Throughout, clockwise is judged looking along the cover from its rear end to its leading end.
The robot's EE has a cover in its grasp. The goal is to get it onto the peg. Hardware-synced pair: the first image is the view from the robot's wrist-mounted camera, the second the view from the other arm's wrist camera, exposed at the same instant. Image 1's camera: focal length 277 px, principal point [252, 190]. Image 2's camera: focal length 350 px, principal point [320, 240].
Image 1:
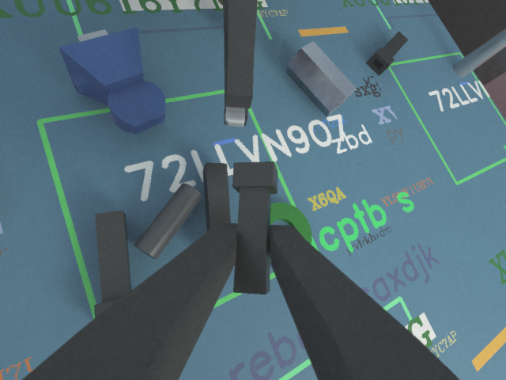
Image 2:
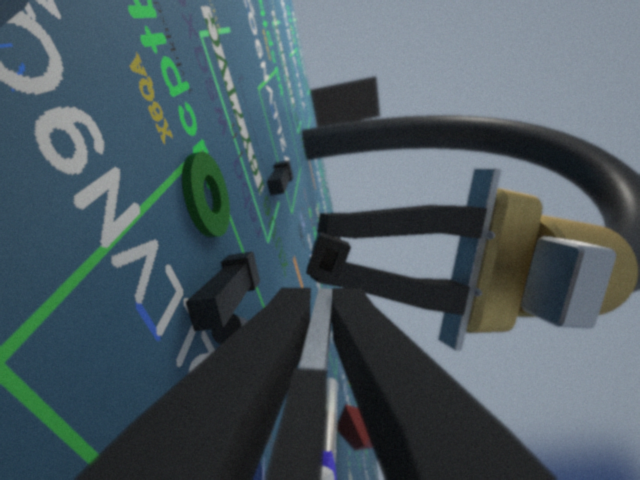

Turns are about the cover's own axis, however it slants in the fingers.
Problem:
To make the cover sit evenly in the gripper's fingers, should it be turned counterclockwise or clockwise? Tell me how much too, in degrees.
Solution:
11 degrees clockwise
